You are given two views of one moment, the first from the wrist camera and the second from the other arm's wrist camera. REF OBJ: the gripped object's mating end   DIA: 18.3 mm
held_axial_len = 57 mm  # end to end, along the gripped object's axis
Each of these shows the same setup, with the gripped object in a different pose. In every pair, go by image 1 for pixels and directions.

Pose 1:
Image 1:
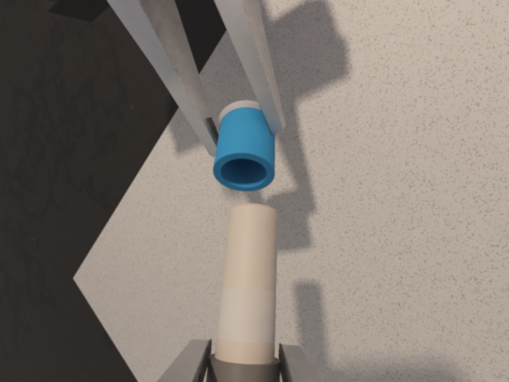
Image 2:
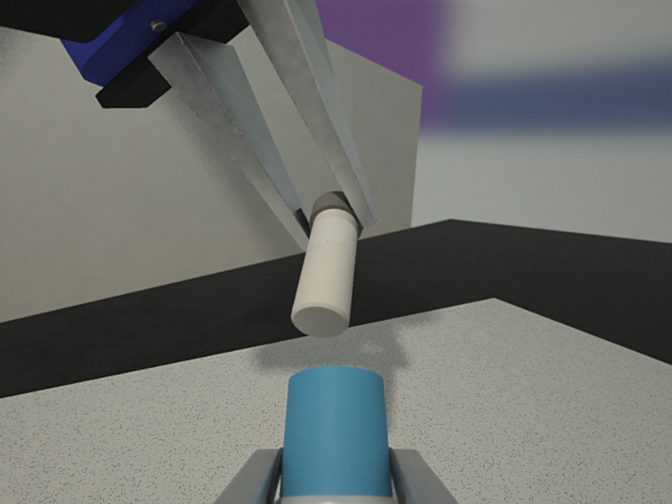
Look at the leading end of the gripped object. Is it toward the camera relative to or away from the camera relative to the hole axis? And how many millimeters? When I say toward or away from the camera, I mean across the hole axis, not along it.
1.8 mm toward
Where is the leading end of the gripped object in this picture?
(253, 211)
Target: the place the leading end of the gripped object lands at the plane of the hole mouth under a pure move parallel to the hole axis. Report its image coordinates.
(255, 172)
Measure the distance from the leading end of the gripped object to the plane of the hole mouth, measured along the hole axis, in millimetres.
18.6

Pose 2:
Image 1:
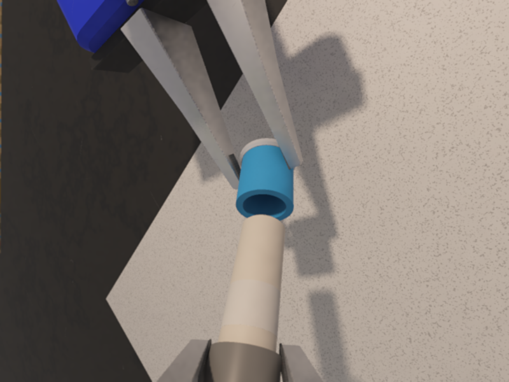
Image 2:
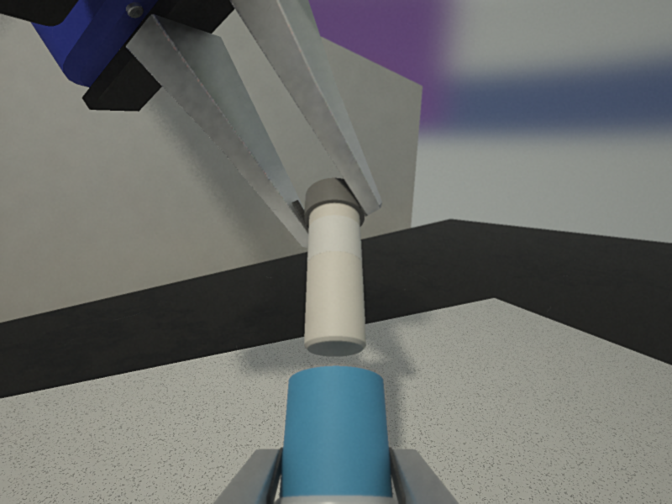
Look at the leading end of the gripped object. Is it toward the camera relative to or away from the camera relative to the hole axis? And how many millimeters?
0.2 mm away
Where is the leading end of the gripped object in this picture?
(263, 226)
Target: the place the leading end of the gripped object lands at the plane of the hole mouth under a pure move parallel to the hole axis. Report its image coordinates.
(265, 207)
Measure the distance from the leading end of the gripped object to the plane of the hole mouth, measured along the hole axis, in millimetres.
9.8
